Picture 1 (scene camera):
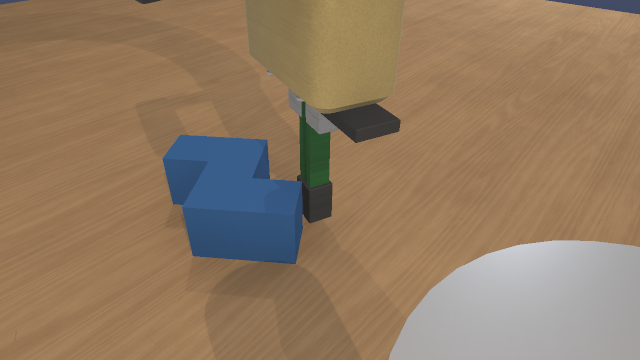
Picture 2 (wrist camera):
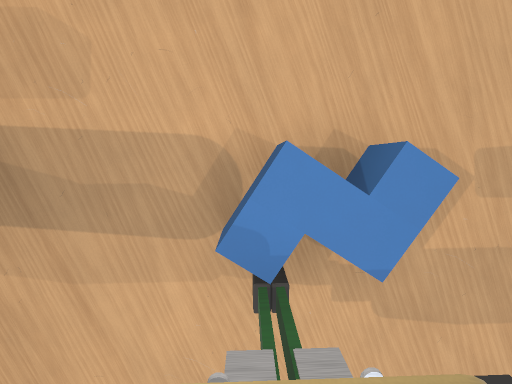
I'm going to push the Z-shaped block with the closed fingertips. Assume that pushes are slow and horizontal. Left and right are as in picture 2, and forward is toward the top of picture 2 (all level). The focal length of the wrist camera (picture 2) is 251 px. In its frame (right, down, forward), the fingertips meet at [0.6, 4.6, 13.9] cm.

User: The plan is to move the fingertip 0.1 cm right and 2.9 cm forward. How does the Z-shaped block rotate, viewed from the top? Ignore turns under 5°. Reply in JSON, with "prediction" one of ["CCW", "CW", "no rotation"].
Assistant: {"prediction": "CW"}

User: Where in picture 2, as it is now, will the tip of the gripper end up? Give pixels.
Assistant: [270, 223]
